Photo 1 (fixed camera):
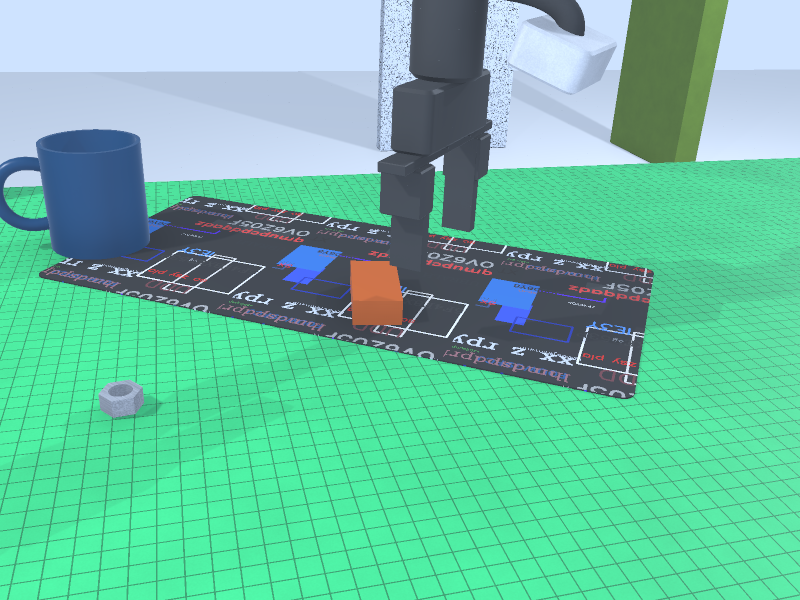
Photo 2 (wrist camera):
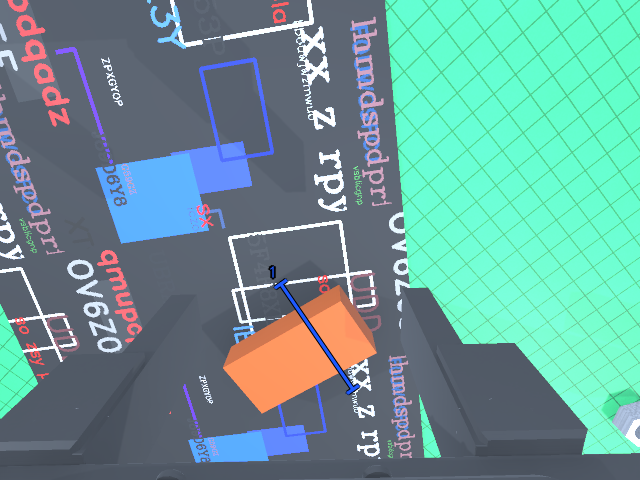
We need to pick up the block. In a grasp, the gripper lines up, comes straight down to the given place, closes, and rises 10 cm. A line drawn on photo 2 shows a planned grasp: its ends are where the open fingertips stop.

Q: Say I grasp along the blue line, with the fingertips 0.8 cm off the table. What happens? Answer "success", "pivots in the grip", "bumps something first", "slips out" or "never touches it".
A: success

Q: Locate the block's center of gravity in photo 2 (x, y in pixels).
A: (300, 349)
